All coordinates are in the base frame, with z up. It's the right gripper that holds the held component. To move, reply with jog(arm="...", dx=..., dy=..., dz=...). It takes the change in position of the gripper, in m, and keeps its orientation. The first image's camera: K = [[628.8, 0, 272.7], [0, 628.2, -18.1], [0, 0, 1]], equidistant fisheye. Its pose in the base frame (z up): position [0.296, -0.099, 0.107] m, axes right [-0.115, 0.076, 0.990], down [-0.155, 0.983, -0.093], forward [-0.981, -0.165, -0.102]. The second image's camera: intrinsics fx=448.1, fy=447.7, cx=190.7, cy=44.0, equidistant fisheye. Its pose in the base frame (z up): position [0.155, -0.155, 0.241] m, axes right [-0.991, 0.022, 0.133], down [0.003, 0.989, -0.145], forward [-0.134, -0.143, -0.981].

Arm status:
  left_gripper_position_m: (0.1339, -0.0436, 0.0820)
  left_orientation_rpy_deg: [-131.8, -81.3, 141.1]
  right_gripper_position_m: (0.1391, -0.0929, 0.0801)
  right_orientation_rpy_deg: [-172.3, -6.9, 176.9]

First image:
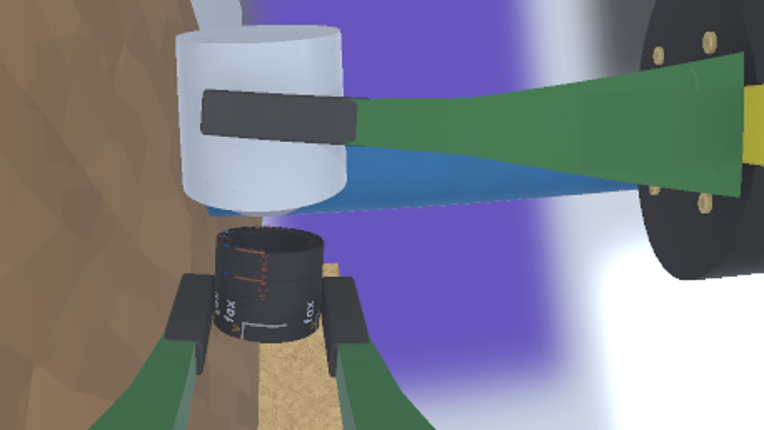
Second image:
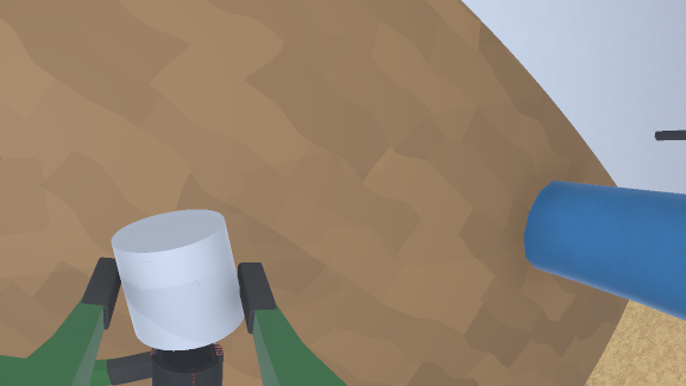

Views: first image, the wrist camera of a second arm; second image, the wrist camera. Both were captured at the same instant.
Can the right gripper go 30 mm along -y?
jog(arm="right", dx=0.0000, dy=-0.0300, dz=0.0000)
